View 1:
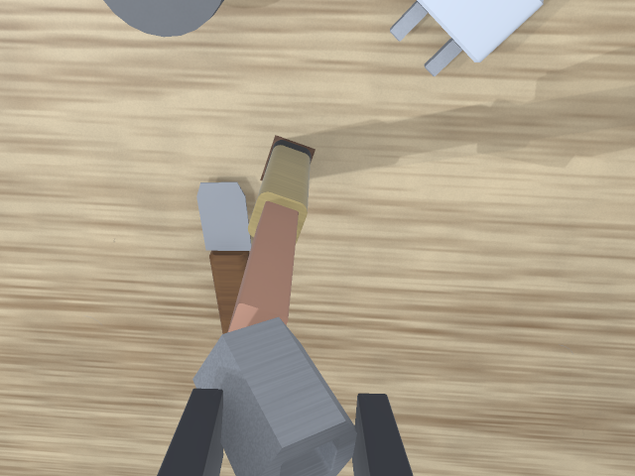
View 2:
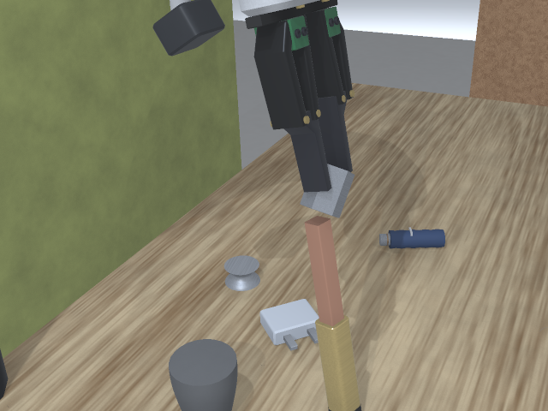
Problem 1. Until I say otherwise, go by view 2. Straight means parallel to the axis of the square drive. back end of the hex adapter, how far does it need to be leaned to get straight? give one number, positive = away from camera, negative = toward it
-21°
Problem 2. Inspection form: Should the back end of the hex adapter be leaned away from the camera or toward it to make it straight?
The back end should be leaned 21° toward the camera.
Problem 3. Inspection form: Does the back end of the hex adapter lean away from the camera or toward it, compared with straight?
The back end leans 21° away from the camera.
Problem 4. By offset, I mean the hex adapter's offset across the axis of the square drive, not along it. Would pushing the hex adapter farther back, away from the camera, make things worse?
No
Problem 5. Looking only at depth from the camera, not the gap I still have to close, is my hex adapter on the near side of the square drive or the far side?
It's on the near side.
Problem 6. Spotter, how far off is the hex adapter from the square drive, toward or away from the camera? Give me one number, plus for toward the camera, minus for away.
+2 mm
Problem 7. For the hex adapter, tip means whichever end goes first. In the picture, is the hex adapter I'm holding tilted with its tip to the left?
Yes
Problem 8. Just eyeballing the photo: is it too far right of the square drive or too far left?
It's too far right.
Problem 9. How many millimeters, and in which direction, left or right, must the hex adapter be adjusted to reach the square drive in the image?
2 mm, left
